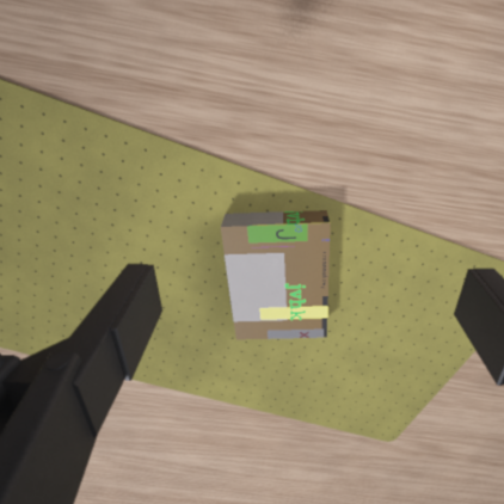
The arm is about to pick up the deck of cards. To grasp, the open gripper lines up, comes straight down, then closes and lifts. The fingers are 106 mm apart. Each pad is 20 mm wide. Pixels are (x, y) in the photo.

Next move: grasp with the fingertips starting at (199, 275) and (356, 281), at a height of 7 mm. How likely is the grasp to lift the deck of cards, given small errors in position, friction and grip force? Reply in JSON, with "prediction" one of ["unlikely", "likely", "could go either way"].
{"prediction": "likely"}
